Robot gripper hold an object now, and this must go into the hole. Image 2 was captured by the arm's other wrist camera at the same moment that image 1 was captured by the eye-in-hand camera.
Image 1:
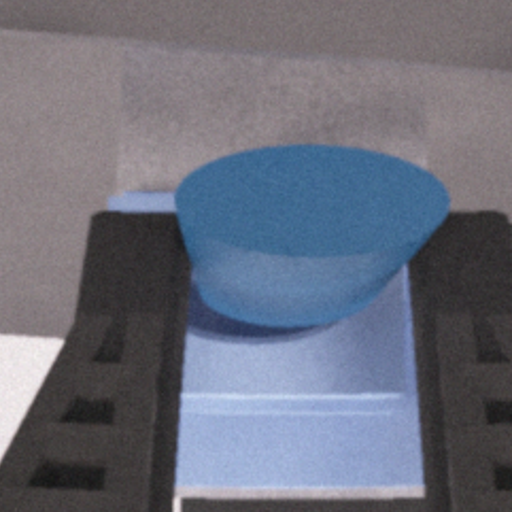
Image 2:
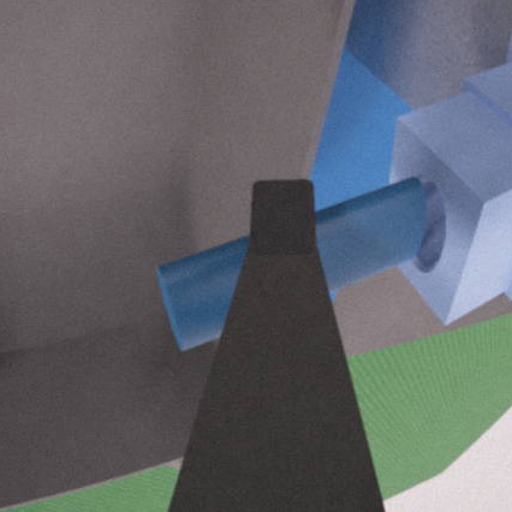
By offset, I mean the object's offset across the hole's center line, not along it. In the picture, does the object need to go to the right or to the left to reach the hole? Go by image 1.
It needs to go to the left.
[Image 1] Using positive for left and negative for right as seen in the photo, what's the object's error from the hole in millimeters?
-4.5 mm
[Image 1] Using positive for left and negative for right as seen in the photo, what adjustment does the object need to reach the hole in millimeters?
+4.5 mm
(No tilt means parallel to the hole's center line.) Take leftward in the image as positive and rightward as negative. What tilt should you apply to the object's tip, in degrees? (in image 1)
-3°
